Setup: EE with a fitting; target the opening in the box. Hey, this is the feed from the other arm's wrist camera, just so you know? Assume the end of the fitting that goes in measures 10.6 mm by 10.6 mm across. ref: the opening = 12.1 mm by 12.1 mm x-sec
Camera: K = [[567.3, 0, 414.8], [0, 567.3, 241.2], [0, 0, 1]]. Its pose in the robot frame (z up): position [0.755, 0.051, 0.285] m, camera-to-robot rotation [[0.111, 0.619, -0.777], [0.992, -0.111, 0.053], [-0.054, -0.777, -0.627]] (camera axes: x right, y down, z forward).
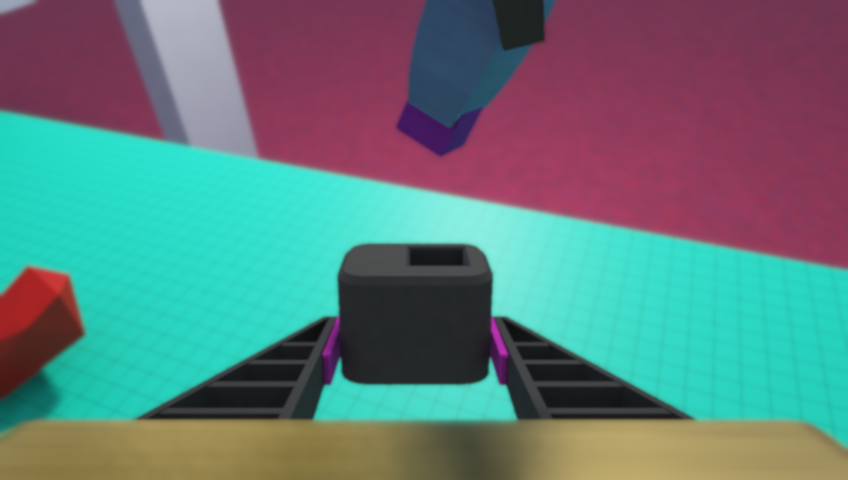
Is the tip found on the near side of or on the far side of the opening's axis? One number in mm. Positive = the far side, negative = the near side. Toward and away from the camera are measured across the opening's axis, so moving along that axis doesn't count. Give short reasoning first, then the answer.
Tip at (429, 138), opening at (437, 255)
Gap along the axis ≈ 25.6 mm
Pushed straight in, it lands at (429, 263)
Its miss has a component of 7.3 px to the near side
Scale that way ≈ 1.54 px/mm
Offset = 7.3 / 1.54 = 4.7 mm
=> -4.7
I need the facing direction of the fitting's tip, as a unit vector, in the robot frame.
[0.04, -0.45, -0.89]
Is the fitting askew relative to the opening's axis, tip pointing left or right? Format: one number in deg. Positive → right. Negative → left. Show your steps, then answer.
Tip at (429, 138)
20 mm back along its center line: (476, 40)
If it were straight, that would be at (430, 28)
The difference has a component of 44.6 px right
At about 5.58 px/mm, that's 44.6 / 5.58 = 8.0 mm
Its back end leans asin(8.0 / 20) = 24° that way, so its tip points left
=> -24
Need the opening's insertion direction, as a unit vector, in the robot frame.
[0.36, -0.09, -0.93]
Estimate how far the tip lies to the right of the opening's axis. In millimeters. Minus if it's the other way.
-1.7
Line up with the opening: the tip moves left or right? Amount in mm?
Right, 1.7 mm
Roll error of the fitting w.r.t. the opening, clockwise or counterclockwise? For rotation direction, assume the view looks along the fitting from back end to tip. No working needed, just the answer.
Clockwise
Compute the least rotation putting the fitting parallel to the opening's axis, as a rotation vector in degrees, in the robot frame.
[20, -17, 9]
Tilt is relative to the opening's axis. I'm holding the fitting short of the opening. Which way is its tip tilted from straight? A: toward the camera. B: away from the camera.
B
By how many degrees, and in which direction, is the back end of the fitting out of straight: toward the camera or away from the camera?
16°, toward the camera
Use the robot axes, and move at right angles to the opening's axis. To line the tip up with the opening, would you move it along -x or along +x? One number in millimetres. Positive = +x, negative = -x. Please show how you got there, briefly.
Move right ≈ 1.7 mm, along [0.14, 0.99, -0.04]
Move to the far side ≈ 4.7 mm, along [-0.92, 0.12, -0.37]
x: 1.7 × 0.14 + 4.7 × -0.92 = -4.1 mm
=> -4.1
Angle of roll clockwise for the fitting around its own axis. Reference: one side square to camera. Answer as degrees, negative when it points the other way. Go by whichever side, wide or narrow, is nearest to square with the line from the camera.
18
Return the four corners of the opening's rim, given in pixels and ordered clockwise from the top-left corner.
(409, 247), (463, 247), (468, 265), (408, 265)
